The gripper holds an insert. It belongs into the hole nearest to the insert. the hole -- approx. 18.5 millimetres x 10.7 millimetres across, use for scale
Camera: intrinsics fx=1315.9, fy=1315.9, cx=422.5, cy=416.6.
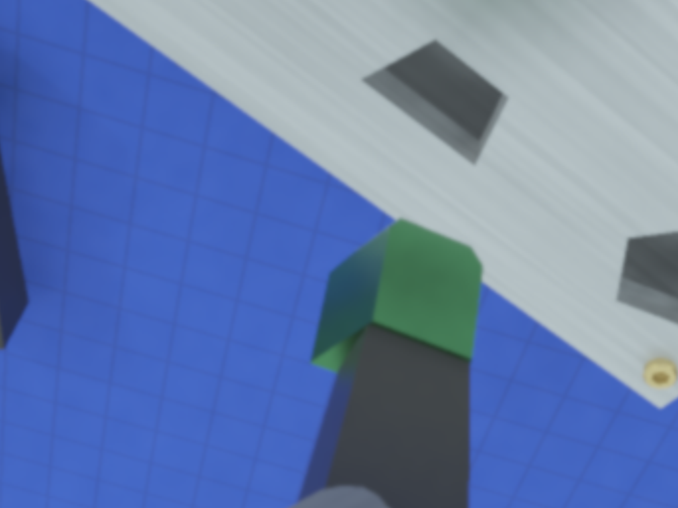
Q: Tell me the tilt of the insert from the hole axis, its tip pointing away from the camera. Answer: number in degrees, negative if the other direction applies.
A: -7
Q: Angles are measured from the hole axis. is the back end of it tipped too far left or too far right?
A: right
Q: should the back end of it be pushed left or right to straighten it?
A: left
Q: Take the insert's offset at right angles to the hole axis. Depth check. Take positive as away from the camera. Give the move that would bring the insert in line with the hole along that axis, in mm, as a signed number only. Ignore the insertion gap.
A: -0.9
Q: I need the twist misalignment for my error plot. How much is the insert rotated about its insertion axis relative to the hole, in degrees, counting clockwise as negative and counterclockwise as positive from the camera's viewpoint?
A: 13°
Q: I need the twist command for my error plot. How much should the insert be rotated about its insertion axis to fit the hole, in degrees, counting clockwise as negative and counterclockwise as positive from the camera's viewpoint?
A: -13°
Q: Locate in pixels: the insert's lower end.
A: (421, 252)
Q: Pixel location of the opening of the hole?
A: (445, 96)
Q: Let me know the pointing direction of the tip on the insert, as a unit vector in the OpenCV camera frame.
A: [0.12, -0.80, 0.60]
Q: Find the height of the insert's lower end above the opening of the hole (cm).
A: 2.91
